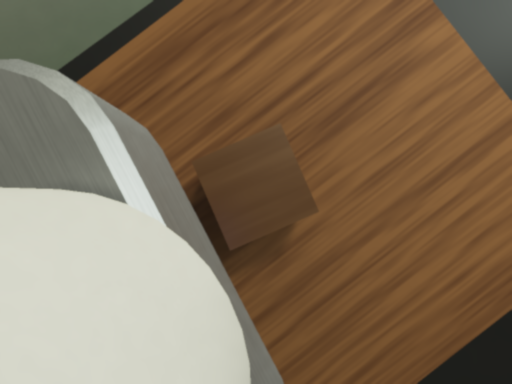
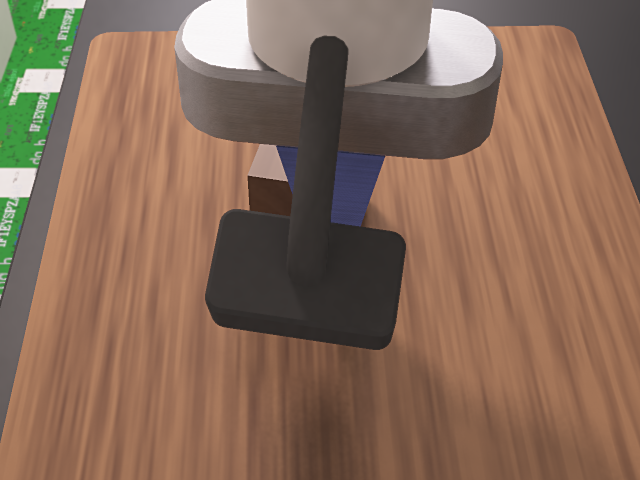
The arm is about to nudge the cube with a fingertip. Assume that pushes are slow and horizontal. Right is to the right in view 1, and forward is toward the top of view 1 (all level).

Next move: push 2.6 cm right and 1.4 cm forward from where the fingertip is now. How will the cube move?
It slides, and turns counterclockwise by about 15° (seen from above).
